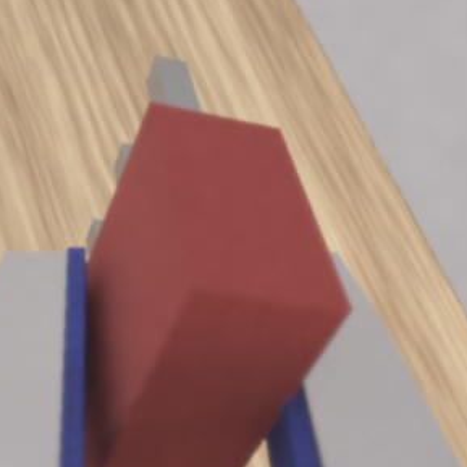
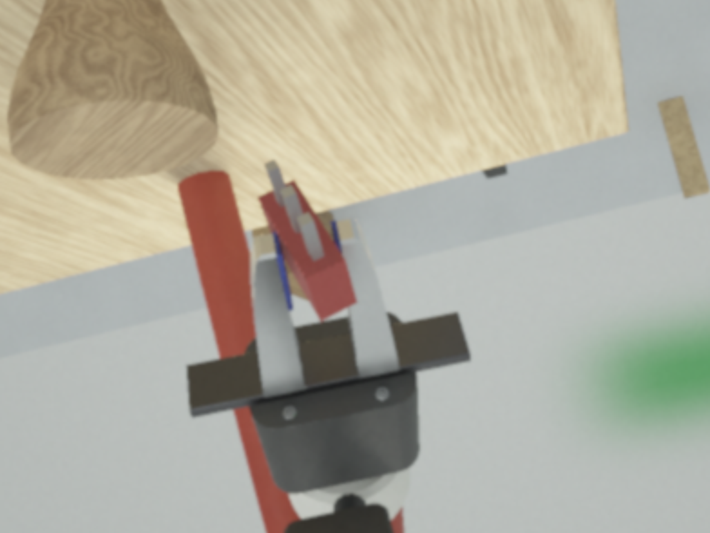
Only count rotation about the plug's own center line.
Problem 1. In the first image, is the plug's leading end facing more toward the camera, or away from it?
Away
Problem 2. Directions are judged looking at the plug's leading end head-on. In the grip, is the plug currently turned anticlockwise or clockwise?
Anticlockwise
